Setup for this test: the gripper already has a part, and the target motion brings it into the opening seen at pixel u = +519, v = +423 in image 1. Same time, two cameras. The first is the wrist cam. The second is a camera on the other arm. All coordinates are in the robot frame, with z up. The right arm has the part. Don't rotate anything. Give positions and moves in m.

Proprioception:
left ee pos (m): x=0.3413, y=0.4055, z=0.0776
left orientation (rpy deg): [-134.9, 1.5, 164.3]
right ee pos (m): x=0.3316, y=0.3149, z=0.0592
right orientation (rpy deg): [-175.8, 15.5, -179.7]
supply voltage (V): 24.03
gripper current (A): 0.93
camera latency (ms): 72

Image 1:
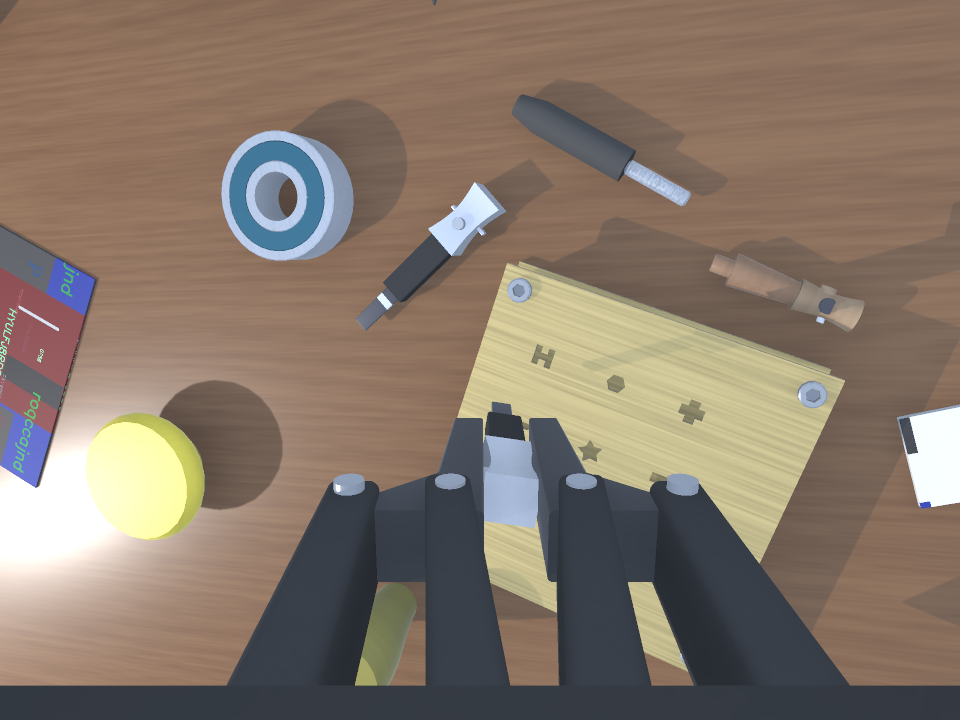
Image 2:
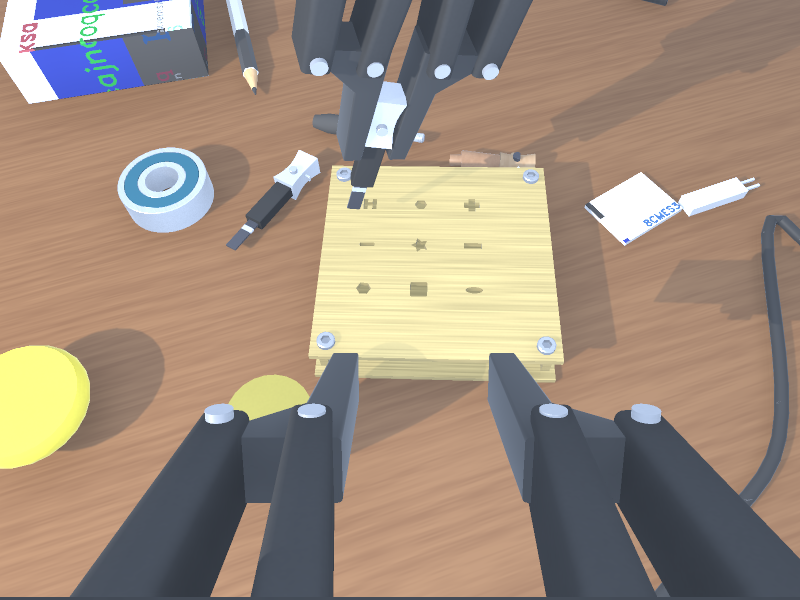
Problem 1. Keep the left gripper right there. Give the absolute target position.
x=0.3413, y=0.4055, z=0.0776
